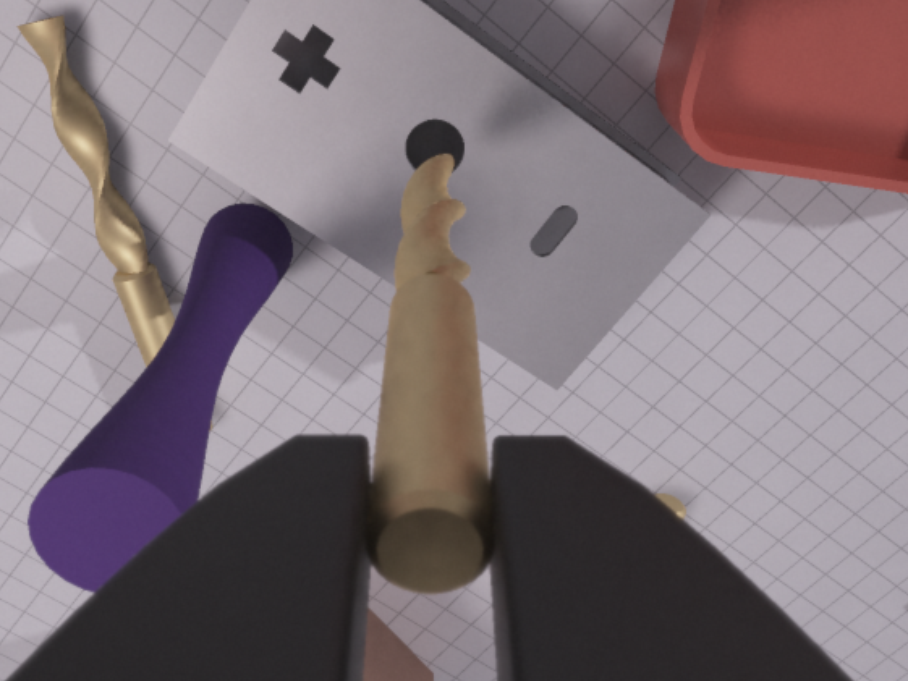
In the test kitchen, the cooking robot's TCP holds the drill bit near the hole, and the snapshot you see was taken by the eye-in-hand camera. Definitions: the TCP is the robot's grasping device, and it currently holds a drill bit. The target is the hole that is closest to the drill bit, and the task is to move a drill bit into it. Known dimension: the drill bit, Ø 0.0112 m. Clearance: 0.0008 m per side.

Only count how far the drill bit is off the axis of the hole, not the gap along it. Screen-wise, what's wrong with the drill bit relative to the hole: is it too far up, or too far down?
It's too far up on the screen.

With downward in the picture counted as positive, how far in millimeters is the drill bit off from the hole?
-1 mm
